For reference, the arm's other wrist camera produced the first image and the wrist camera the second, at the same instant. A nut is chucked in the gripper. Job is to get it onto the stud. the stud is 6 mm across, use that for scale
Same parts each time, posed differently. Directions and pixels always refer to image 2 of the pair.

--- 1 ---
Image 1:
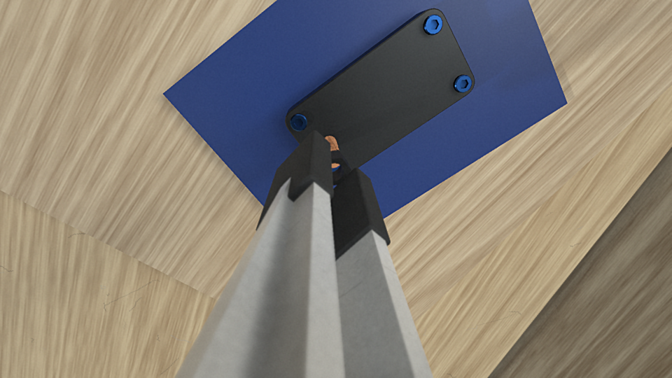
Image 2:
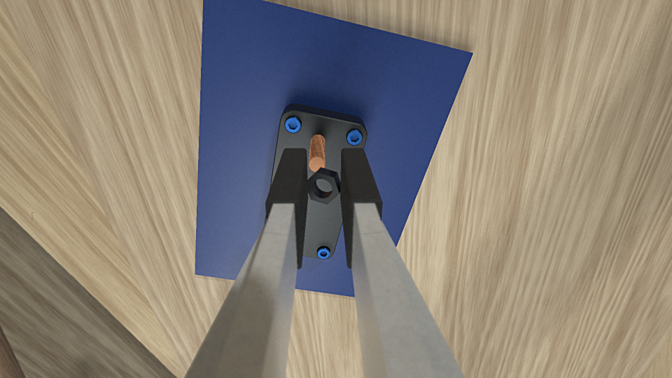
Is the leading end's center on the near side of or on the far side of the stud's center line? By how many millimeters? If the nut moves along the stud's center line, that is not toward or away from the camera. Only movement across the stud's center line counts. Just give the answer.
0.8 mm to the far side

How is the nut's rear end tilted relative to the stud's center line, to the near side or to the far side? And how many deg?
4° to the near side

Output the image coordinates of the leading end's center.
(326, 182)

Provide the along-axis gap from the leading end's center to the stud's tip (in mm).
11.8

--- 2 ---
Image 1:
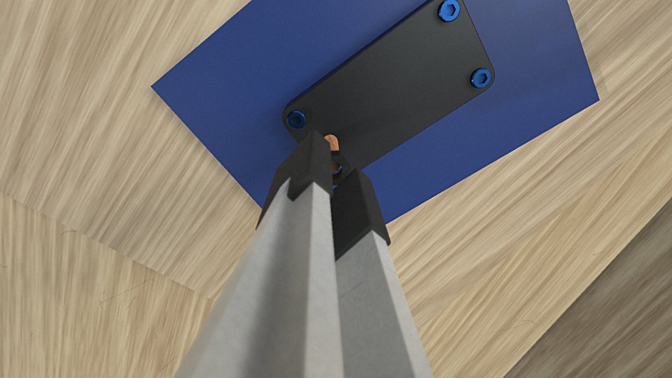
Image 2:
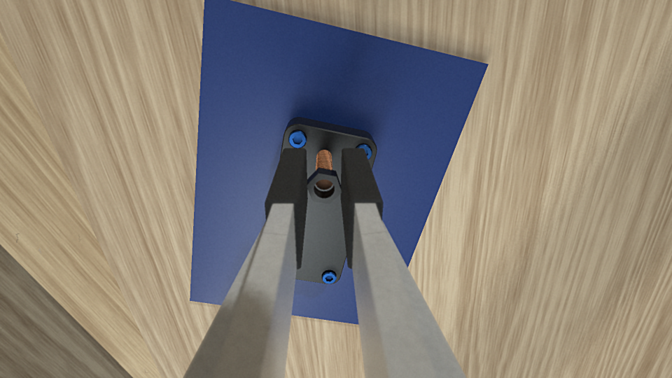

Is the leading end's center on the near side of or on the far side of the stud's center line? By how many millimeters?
0.0 mm

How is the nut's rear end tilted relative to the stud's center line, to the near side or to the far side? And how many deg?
0°

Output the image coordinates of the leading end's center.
(324, 182)

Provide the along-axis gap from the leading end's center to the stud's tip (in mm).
0.2

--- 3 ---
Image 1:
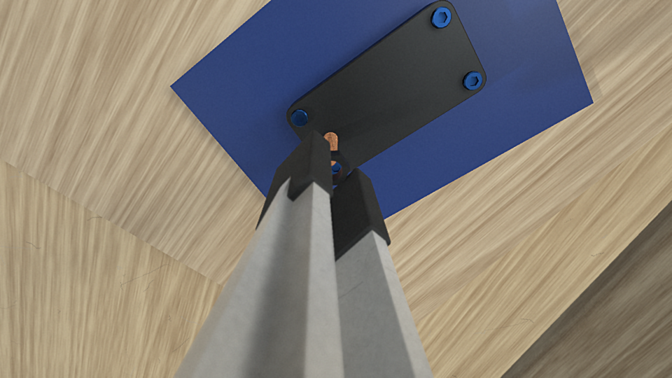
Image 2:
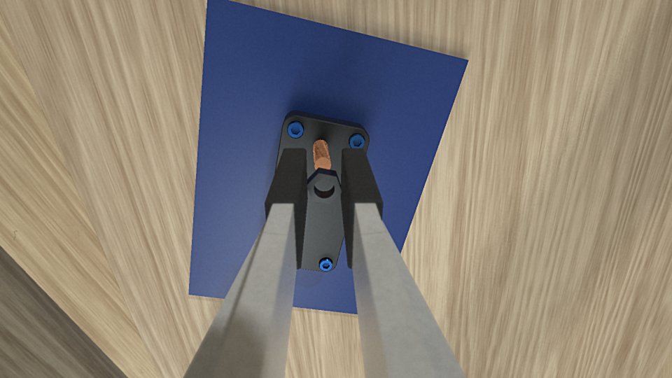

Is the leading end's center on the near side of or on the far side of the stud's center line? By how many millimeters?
2.1 mm to the far side

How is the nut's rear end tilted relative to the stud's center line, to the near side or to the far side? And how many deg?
2° to the far side

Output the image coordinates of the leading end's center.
(324, 182)

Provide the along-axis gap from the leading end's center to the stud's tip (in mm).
9.9
